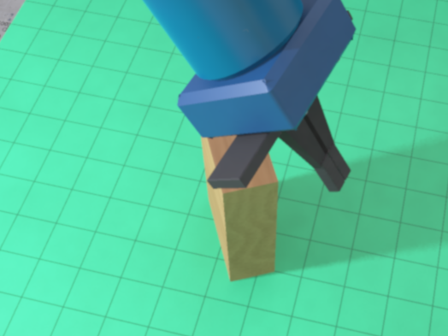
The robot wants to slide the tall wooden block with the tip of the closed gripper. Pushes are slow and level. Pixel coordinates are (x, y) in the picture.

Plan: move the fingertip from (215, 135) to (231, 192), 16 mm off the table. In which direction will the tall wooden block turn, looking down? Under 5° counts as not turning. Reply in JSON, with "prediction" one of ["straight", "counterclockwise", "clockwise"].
{"prediction": "straight"}
